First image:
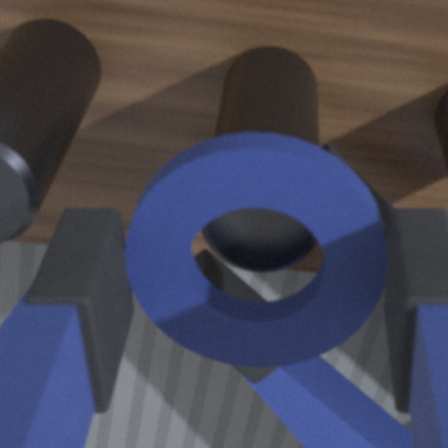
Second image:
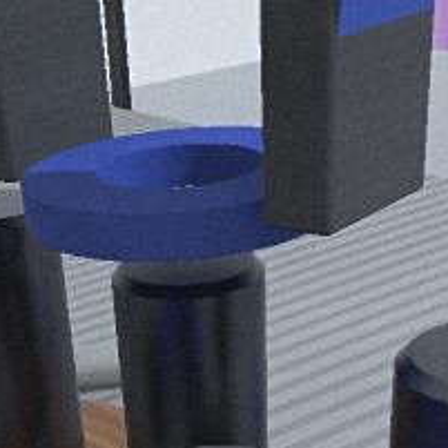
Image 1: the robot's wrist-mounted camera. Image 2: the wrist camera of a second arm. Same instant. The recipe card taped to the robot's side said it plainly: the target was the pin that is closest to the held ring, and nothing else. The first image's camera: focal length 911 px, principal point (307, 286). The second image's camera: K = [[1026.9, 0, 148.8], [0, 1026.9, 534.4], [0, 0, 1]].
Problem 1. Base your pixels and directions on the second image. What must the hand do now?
It's lined up and straight, so guide it straight on.
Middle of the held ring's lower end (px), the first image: (258, 247)
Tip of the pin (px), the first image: (260, 225)
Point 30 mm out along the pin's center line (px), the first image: (252, 337)
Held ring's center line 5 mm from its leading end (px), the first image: (256, 265)
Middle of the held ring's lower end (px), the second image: (183, 209)
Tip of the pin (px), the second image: (187, 261)
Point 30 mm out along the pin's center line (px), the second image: (172, 7)
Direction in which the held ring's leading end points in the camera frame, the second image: [0.09, 0.83, 0.55]
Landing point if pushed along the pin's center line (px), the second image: (186, 261)
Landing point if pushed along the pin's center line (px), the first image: (259, 225)
